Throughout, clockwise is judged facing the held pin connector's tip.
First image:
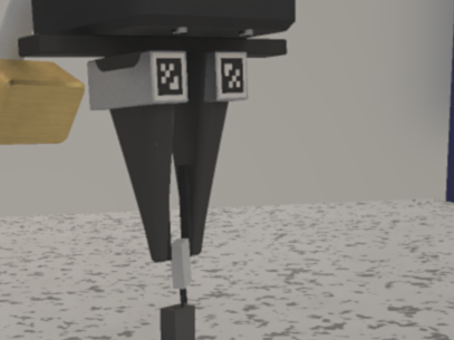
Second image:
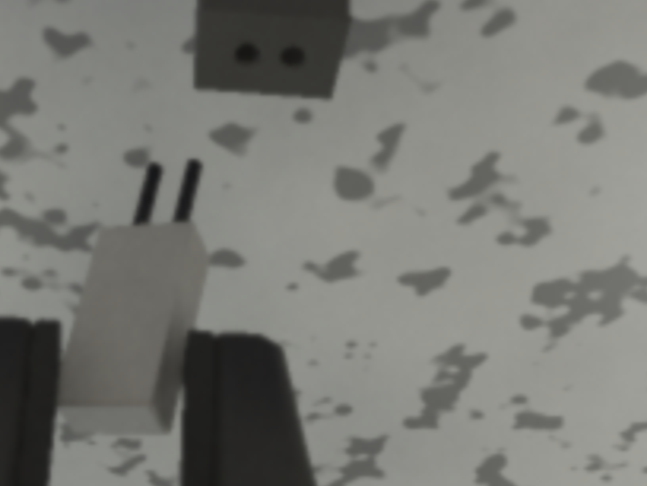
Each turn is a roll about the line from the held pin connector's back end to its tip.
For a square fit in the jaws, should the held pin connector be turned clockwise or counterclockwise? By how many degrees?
counterclockwise, 23°
